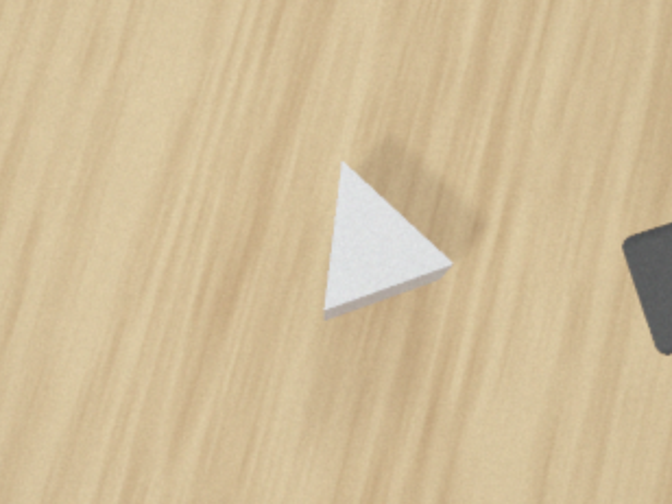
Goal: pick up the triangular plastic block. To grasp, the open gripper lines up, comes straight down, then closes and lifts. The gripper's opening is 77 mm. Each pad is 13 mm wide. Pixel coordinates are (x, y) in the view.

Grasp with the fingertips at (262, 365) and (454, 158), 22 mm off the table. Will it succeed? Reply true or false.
true
